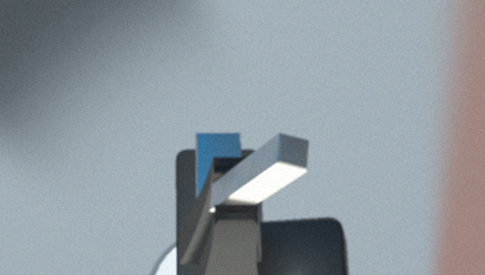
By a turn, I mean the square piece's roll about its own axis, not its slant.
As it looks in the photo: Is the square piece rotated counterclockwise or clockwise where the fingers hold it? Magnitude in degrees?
Clockwise, 7 deg

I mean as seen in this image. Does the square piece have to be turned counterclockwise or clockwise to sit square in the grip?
Counterclockwise

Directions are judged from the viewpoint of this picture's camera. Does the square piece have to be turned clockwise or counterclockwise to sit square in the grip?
Counterclockwise
